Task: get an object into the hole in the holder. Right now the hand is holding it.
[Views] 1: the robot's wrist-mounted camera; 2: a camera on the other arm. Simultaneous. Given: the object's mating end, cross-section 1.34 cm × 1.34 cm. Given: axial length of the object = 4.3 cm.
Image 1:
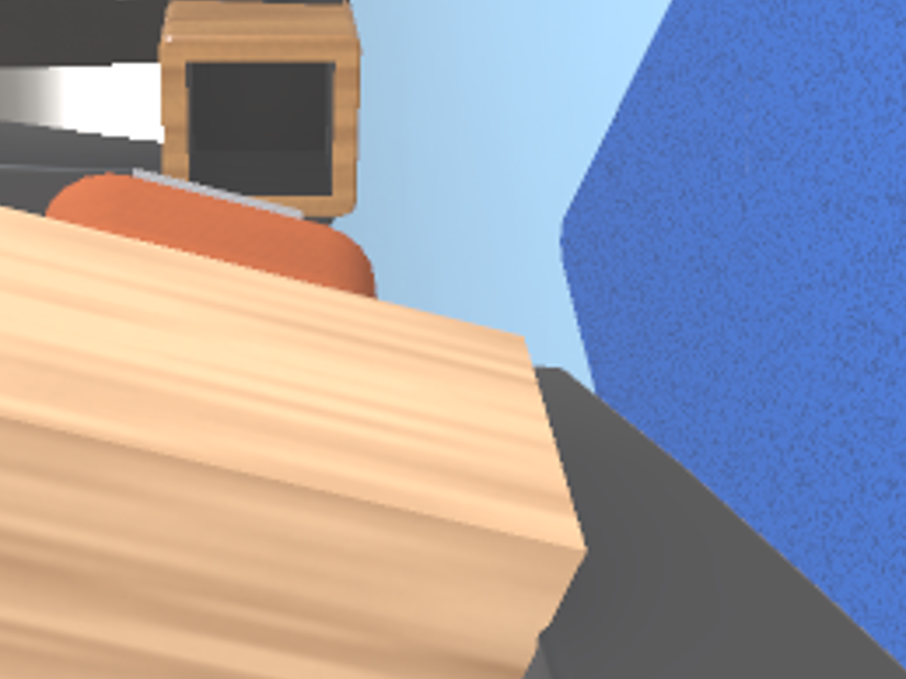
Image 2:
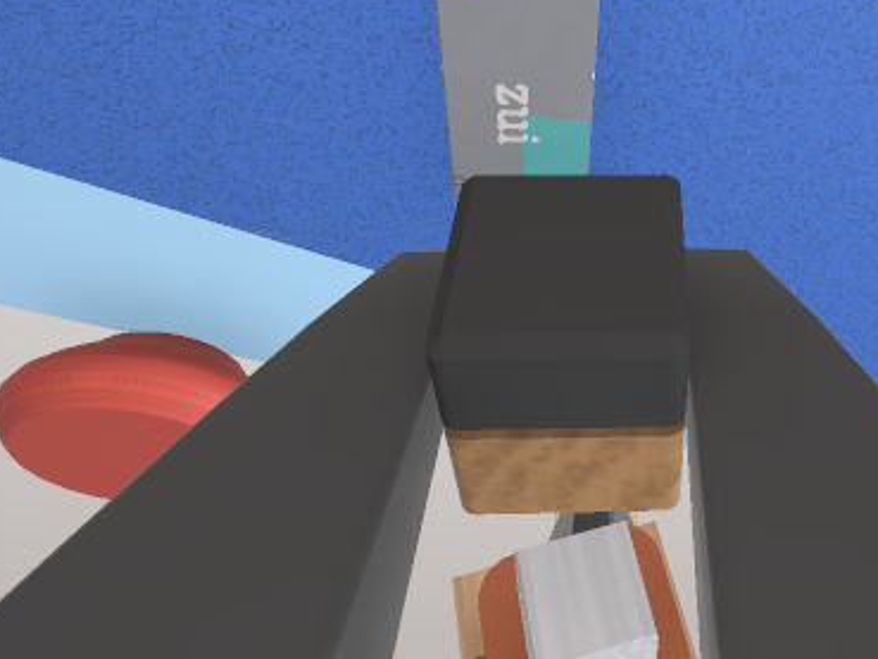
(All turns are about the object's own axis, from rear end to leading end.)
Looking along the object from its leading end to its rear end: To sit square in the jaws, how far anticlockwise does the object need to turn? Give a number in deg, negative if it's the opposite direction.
-15
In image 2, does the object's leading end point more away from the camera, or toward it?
toward
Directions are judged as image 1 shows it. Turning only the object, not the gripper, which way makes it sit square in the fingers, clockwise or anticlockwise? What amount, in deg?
15 deg anticlockwise
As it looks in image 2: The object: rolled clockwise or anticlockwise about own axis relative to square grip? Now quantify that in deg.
15 deg anticlockwise
